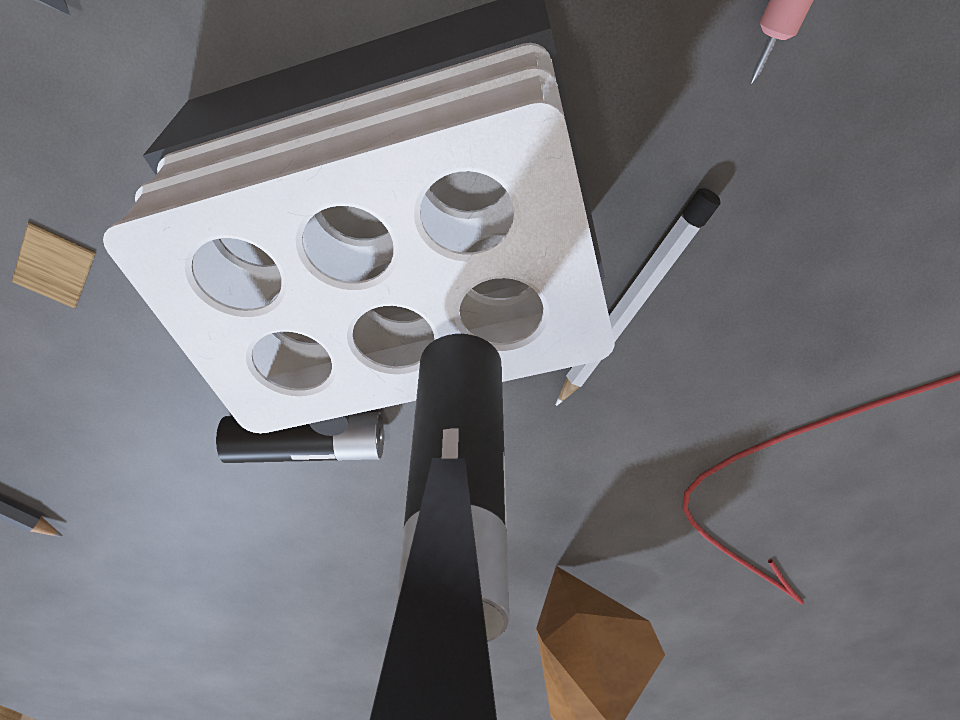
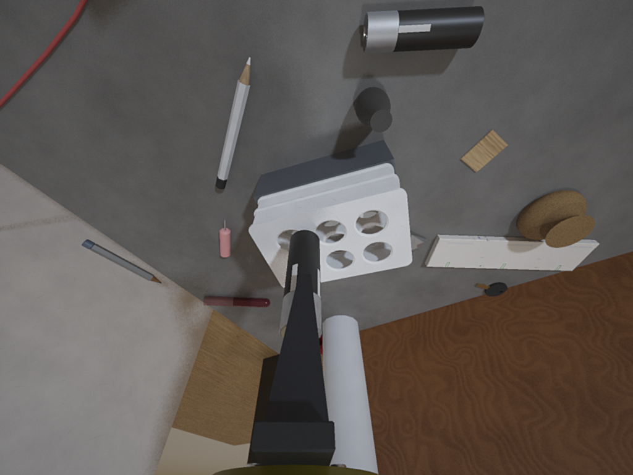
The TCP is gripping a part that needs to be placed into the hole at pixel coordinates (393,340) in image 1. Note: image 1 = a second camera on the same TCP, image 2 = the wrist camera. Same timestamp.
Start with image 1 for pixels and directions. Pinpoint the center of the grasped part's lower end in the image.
(460, 363)

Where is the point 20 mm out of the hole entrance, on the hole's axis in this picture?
(385, 392)

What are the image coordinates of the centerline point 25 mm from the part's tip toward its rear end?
(458, 437)

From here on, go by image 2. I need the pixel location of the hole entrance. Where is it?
(330, 233)

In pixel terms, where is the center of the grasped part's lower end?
(305, 241)

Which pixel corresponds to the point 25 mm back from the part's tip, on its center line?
(303, 267)

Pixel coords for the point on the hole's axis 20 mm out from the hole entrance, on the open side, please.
(331, 252)

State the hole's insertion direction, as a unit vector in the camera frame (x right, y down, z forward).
[0.00, -0.65, 0.76]

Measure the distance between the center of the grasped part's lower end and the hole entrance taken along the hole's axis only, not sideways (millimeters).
9.0 mm

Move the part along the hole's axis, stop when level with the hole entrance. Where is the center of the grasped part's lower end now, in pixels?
(305, 233)

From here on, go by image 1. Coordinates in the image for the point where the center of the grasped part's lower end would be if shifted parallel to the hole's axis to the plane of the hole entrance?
(461, 341)

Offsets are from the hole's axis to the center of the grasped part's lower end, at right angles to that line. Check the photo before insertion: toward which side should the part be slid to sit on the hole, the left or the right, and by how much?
The left, 18.1 mm

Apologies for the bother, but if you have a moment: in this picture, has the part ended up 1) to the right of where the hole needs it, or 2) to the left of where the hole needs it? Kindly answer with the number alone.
1
